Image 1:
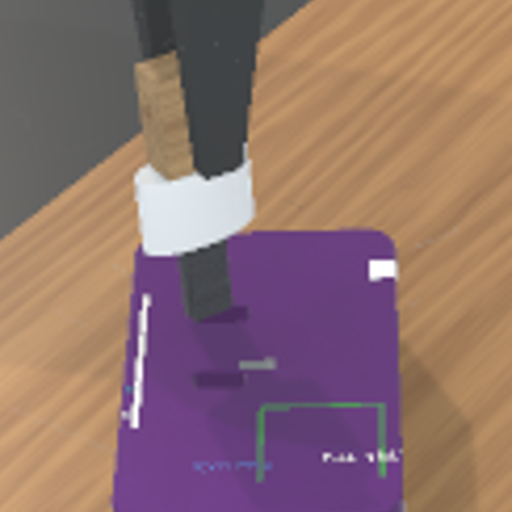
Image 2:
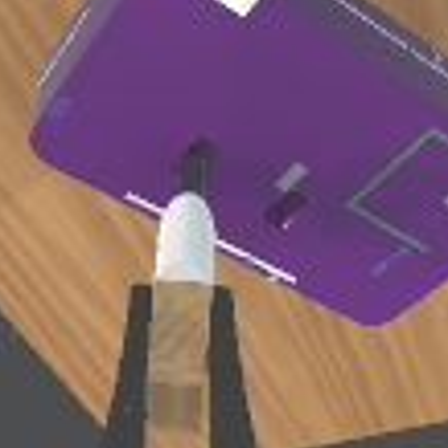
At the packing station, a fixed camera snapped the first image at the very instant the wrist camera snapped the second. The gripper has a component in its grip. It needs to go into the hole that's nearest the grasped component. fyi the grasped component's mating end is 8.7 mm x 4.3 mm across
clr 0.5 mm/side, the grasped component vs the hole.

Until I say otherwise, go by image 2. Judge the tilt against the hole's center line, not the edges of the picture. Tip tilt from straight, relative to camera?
2° toward the camera.
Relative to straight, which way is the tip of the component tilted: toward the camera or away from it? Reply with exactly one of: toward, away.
toward
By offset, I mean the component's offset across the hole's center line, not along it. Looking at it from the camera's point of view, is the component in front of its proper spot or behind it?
behind
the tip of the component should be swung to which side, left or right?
left
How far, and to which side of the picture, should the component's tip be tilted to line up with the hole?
2° to the left
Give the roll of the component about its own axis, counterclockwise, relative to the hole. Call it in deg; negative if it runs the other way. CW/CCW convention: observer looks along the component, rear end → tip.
33
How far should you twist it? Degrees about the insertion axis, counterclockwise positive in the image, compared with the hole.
-33
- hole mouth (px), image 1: (222, 313)
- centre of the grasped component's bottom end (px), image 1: (208, 309)
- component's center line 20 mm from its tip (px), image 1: (198, 219)
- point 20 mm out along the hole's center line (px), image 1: (217, 223)
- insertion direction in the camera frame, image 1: [-0.02, 0.83, 0.56]
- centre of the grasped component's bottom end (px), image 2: (192, 174)
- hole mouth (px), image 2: (197, 160)
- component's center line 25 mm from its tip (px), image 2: (184, 274)
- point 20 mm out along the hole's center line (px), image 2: (195, 235)
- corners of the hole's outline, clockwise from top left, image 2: (200, 135), (224, 149), (193, 183), (170, 170)
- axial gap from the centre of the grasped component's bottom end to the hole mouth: 1 mm
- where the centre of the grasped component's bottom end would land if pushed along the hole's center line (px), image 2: (192, 170)
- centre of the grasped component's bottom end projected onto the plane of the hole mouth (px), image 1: (209, 315)
